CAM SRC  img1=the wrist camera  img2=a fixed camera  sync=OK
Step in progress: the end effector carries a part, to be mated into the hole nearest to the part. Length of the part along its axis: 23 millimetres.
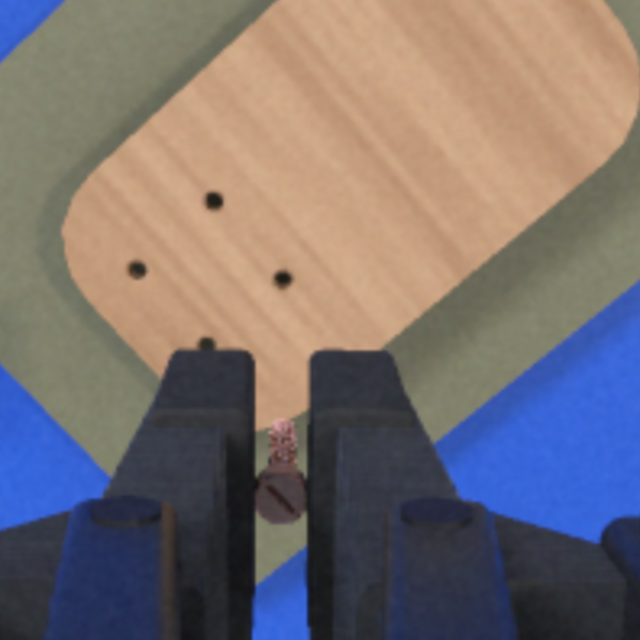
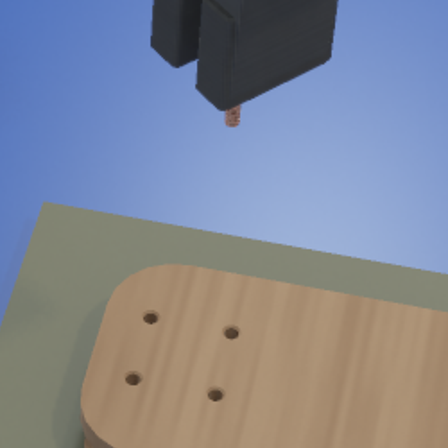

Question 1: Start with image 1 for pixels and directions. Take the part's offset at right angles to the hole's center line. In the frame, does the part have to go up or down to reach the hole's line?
It has to go up in the frame.
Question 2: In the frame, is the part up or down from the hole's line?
It's down from the line in the frame.
